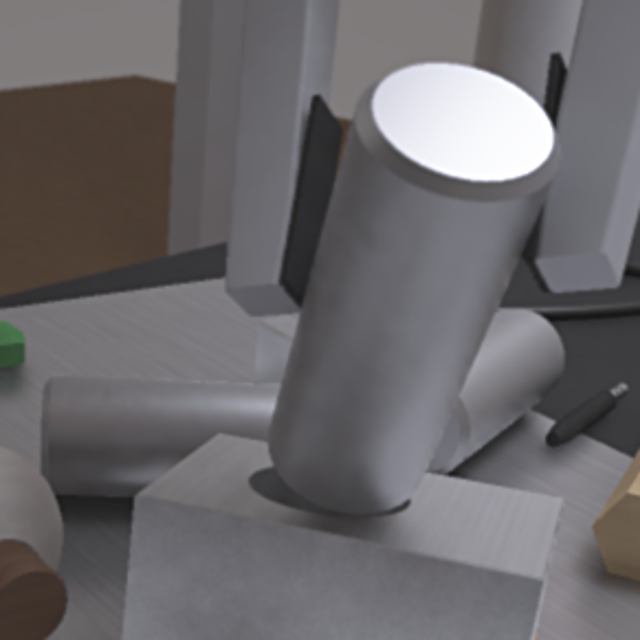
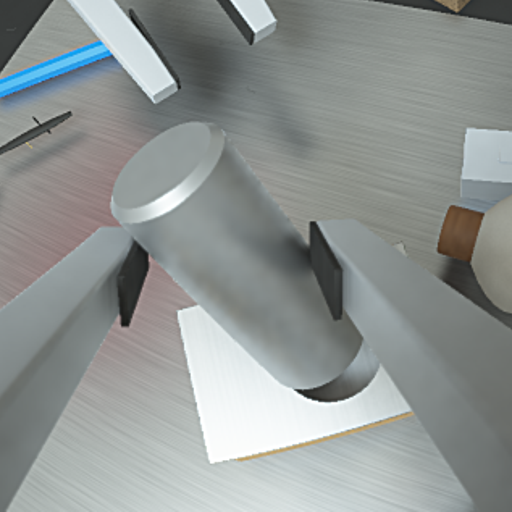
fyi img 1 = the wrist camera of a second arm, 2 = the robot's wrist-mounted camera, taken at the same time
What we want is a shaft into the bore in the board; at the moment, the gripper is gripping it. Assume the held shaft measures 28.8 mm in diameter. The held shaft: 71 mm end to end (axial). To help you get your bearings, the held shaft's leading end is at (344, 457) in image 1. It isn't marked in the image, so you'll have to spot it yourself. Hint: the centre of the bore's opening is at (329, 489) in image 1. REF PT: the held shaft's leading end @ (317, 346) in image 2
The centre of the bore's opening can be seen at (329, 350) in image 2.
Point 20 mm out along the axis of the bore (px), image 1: (345, 382)
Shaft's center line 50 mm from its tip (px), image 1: (419, 242)
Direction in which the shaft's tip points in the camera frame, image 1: [-0.12, 0.56, 0.82]
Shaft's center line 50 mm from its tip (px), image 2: (216, 230)
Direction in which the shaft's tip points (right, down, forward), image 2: [0.53, 0.73, 0.43]
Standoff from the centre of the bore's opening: 7 mm
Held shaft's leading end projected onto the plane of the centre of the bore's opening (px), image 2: (321, 348)
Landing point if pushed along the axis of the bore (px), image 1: (338, 493)
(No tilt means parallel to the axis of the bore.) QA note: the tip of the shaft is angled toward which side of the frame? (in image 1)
Left
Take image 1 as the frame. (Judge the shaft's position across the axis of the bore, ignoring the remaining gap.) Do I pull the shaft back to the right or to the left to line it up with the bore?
left
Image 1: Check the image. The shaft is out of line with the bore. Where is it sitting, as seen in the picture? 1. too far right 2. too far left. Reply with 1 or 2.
1
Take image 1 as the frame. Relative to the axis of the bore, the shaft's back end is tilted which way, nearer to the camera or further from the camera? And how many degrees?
Nearer, 32.6 degrees
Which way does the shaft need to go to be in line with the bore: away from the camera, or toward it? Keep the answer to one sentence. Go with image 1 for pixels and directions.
It needs to go away from the camera.
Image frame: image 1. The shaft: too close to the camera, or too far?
Too close
